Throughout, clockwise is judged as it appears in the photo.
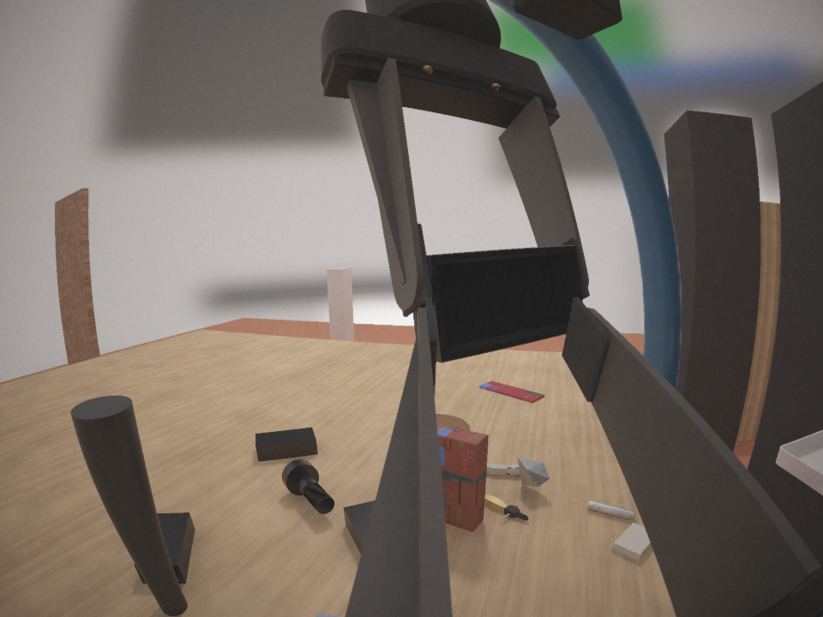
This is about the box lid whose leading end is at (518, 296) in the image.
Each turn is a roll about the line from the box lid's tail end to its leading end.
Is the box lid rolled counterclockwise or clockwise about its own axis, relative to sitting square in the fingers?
Counterclockwise
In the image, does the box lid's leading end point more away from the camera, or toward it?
Toward
